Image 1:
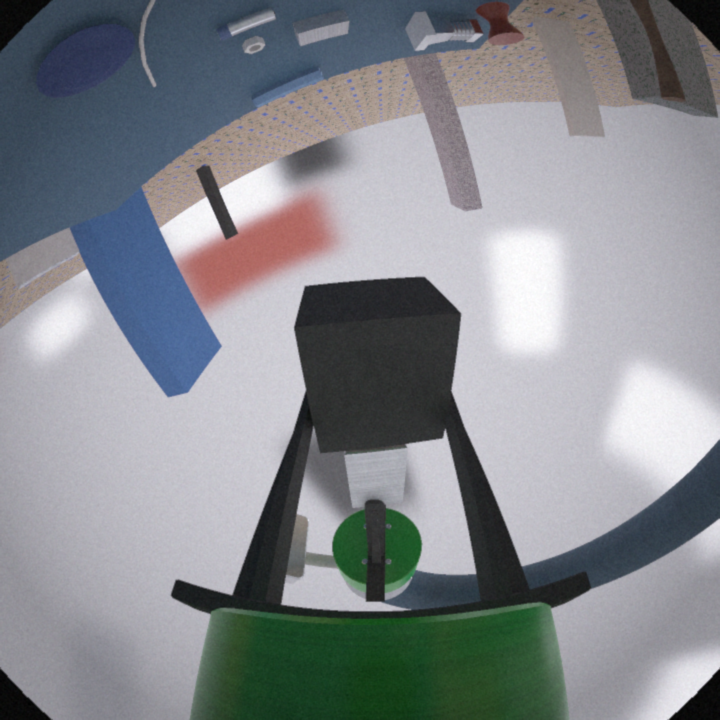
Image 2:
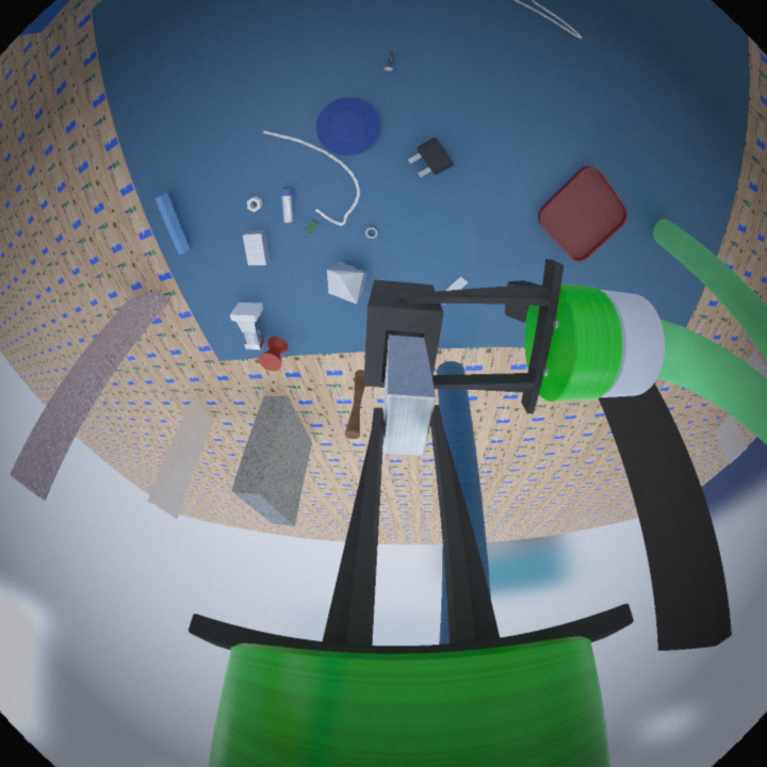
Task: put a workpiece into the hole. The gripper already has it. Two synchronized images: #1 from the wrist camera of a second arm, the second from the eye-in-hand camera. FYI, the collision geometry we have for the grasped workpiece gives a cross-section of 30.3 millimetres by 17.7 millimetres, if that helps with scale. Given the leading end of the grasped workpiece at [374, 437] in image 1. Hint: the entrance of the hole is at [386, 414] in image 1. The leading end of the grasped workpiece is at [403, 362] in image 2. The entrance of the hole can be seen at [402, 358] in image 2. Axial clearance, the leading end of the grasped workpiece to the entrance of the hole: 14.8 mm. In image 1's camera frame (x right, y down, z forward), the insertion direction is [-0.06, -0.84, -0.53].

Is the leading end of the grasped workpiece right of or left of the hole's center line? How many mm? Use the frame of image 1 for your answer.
6.2 mm left

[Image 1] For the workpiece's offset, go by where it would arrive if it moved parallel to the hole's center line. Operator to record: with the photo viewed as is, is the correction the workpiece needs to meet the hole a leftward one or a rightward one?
Rightward

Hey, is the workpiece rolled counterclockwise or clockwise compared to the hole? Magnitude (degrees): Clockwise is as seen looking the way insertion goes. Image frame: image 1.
0°

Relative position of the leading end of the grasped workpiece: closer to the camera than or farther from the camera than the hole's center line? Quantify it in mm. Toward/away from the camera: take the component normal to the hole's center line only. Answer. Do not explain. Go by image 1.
0.7 mm closer

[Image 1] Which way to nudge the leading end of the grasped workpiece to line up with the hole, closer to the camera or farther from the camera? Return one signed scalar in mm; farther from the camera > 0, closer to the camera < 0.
0.7

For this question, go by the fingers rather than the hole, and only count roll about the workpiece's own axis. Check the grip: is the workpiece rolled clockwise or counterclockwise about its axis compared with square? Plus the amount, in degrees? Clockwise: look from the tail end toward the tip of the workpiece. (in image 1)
8° clockwise
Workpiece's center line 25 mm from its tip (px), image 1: [375, 467]
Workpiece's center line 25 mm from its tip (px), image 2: [405, 388]
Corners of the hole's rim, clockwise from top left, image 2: [385, 330], [424, 333], [417, 385], [381, 382]
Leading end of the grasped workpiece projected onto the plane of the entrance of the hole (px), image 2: [403, 349]
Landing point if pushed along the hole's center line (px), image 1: [373, 415]

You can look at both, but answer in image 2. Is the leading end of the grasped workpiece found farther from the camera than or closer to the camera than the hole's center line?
Closer

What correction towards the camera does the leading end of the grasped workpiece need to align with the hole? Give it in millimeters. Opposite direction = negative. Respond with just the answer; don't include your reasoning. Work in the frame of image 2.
-6.2
